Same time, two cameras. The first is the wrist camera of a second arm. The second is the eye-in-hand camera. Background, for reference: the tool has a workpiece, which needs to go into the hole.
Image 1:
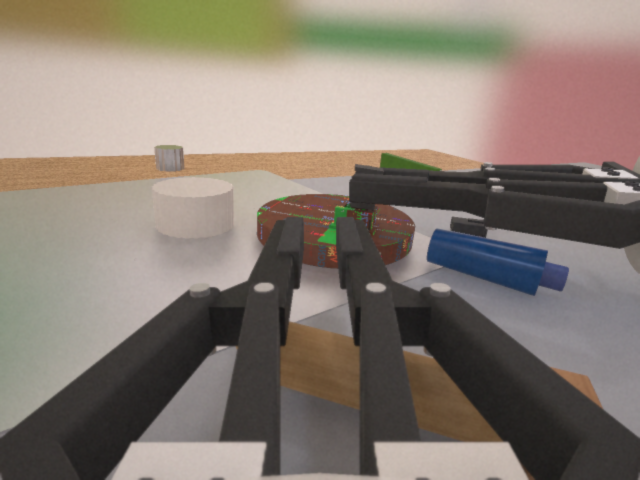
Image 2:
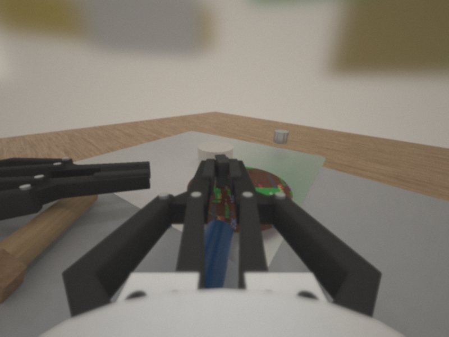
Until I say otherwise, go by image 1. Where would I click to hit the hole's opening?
(356, 206)

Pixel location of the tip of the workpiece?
(361, 206)

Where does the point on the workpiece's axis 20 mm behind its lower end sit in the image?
(368, 169)

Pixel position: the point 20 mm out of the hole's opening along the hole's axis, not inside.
(360, 170)

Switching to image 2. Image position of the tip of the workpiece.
(221, 182)

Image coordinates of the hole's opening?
(224, 182)

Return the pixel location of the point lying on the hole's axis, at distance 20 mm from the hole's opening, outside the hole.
(225, 159)

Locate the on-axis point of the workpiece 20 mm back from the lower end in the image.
(221, 159)

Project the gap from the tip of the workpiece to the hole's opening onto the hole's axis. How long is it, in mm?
1 mm

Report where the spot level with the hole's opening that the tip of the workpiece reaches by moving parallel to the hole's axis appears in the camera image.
(221, 184)

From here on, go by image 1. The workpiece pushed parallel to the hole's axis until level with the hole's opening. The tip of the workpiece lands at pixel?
(361, 209)

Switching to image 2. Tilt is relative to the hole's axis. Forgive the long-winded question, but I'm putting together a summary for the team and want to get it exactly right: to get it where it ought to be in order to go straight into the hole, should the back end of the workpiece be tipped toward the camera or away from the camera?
Away

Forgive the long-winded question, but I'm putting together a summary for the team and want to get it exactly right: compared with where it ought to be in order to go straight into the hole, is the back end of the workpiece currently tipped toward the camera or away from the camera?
Toward

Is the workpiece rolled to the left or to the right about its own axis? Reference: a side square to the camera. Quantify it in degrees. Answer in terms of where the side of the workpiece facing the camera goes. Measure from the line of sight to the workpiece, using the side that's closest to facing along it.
Unclear from this view: probably between 6° right and 35° right. I'd look again from closer, or from another side.

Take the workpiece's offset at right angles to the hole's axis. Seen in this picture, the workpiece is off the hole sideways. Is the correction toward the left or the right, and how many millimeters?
Toward the right, 3 mm

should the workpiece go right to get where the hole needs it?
yes

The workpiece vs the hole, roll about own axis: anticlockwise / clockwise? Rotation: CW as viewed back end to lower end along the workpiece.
Anticlockwise

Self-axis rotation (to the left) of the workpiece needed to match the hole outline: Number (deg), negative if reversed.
13

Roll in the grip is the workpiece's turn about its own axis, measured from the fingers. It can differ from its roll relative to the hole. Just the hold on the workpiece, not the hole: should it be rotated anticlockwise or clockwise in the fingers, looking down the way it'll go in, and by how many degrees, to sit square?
Clockwise, 14°

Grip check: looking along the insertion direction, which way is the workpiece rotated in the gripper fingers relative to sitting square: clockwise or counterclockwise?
Counterclockwise

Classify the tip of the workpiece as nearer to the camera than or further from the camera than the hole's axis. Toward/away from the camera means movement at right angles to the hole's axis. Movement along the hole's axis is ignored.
Nearer

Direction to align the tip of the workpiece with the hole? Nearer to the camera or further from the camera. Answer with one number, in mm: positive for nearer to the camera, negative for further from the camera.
-3

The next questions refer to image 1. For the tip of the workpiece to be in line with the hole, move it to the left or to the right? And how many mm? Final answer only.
Left, 3 mm
